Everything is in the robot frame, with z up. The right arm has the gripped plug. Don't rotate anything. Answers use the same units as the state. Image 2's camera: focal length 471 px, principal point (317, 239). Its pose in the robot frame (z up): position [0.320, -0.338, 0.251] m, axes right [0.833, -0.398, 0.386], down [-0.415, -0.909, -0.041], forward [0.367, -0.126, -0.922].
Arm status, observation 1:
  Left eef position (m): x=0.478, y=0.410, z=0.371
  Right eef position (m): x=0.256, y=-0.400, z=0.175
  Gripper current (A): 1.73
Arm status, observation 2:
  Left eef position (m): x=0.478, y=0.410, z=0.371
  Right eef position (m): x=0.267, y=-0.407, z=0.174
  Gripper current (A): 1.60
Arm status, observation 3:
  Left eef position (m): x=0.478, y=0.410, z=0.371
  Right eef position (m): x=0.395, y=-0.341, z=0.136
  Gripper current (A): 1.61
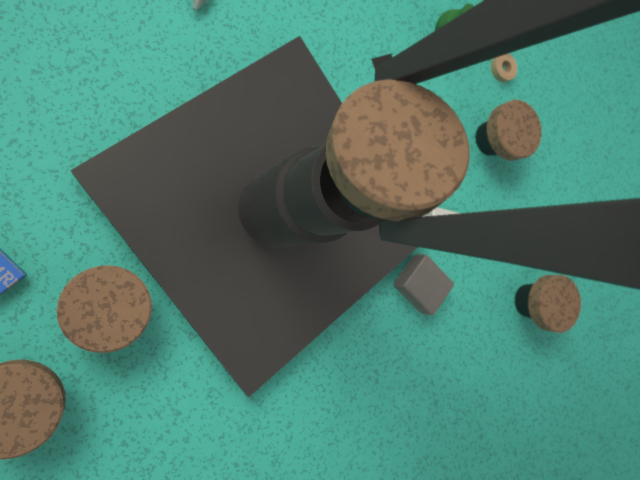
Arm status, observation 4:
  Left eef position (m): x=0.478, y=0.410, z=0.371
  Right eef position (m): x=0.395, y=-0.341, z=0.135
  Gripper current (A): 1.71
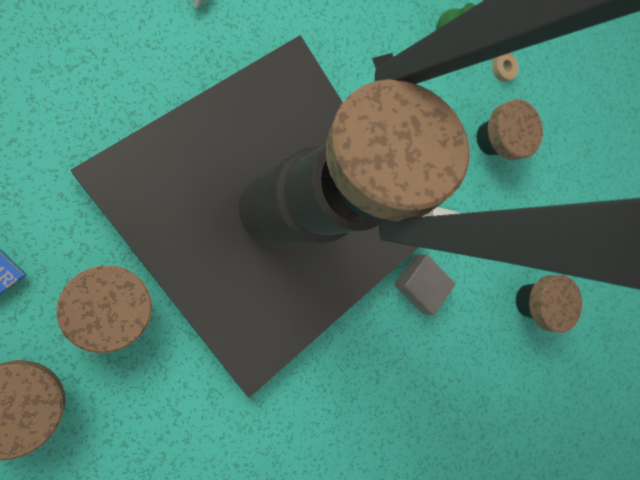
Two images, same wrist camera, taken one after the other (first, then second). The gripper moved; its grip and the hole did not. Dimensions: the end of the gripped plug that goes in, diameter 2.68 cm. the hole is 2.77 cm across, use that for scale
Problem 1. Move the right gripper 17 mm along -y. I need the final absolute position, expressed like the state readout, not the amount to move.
x=0.395, y=-0.358, z=0.135
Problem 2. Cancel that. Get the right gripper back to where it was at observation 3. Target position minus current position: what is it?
x=0.000, y=0.000, z=0.001
